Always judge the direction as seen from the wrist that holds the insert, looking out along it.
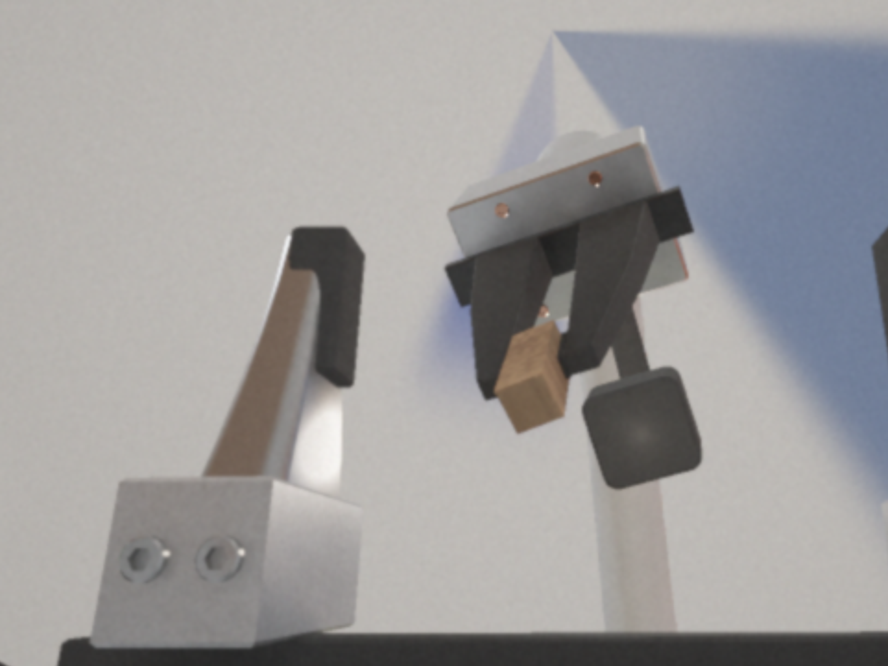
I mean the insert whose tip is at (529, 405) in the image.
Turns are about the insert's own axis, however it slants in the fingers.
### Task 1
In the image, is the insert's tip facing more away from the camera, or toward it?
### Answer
Toward
